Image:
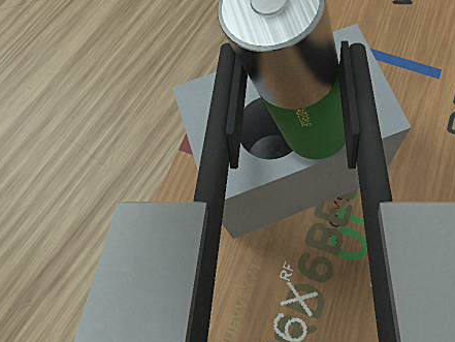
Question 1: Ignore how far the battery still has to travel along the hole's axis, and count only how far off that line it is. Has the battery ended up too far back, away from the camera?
No

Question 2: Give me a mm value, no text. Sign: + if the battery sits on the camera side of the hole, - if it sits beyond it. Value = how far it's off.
5.5

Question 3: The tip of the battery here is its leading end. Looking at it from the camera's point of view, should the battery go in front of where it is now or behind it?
behind

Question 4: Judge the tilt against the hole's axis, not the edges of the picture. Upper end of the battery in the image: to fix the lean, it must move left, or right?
right

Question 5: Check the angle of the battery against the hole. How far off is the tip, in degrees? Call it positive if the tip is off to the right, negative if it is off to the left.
+10°

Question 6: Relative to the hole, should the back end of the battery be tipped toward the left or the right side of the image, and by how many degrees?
Toward the right side, 10 degrees

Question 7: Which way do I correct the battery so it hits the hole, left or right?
left
